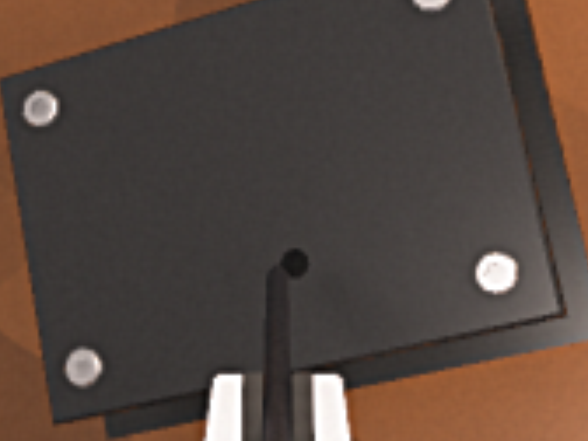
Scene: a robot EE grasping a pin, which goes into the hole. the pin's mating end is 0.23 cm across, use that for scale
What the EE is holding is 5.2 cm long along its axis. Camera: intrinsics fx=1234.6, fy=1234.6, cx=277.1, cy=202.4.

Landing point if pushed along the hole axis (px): (297, 269)
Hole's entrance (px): (294, 263)
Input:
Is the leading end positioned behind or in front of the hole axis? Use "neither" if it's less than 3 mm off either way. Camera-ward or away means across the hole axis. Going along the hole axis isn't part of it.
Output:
neither
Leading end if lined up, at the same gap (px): (274, 258)
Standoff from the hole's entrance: 6.8 mm
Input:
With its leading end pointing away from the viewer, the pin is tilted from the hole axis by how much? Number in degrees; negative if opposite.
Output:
+24
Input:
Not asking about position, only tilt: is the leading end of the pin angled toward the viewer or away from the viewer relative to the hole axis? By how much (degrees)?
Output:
Away, 24°
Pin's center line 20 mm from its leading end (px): (277, 355)
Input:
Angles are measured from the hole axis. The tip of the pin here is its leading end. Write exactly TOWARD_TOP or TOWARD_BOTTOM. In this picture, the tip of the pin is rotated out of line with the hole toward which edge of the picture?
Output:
TOWARD_TOP
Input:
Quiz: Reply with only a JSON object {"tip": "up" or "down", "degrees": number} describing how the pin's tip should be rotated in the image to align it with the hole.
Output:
{"tip": "down", "degrees": 22}
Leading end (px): (277, 265)
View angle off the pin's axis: 23°
